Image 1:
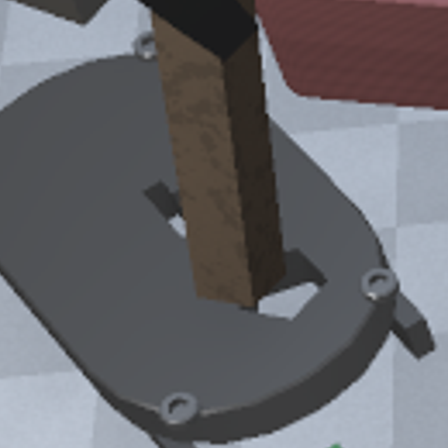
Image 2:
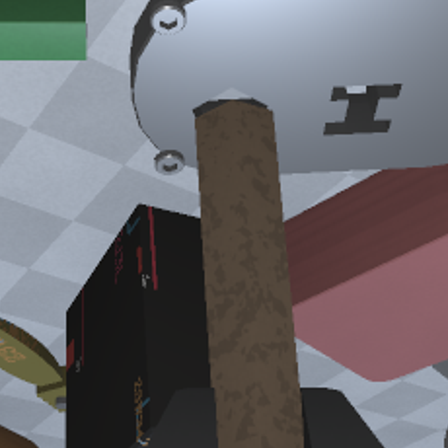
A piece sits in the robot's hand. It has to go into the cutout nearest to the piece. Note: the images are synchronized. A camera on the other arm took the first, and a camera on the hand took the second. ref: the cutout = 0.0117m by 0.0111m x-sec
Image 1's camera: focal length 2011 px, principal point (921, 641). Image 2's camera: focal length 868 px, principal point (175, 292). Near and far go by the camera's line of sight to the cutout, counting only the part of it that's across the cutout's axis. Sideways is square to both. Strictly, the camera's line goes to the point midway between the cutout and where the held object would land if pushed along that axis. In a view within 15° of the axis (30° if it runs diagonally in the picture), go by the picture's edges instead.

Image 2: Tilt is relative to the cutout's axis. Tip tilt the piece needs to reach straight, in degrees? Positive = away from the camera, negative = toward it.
+13°

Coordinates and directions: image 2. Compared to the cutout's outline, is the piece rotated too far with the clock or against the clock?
against

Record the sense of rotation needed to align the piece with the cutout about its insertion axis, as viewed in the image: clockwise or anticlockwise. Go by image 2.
clockwise

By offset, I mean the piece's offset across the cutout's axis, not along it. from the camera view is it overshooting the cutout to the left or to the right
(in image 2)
to the right

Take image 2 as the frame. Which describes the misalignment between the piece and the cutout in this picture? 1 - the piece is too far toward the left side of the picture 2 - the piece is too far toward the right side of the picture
2

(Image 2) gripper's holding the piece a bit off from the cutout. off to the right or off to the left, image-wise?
to the right

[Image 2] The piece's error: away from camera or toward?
Toward the camera.

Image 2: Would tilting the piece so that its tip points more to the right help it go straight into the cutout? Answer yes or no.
no
